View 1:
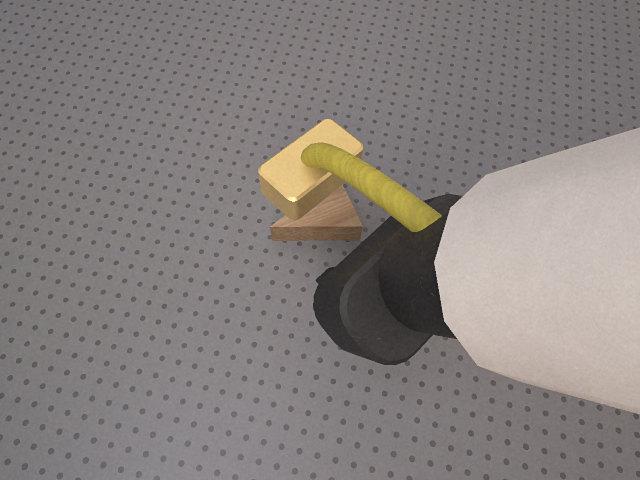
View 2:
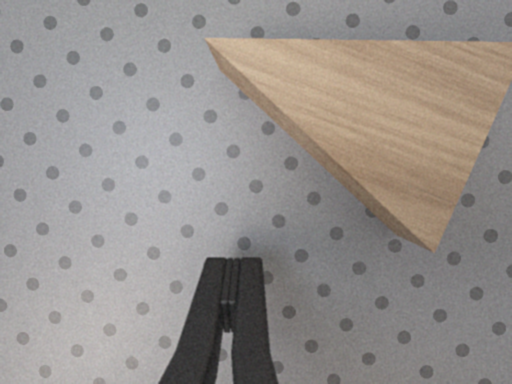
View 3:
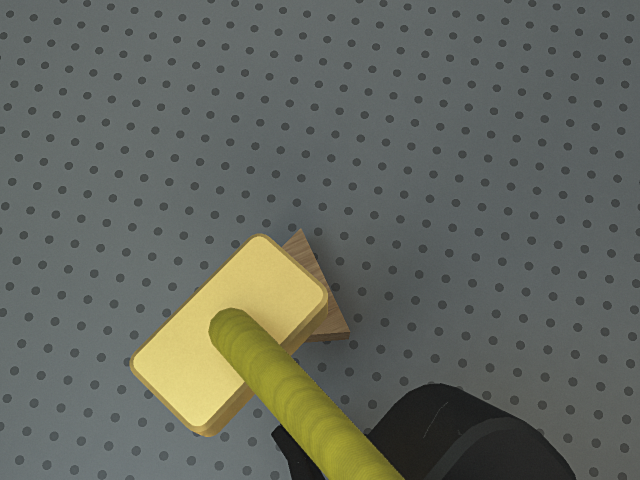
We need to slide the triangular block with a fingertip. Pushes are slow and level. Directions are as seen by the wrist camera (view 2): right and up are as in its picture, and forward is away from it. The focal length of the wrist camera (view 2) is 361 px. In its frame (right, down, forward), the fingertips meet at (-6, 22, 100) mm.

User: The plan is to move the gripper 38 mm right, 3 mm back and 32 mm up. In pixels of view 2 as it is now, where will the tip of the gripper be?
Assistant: (375, 157)

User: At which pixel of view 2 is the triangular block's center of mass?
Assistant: (371, 120)

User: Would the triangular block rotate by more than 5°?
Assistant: Yes
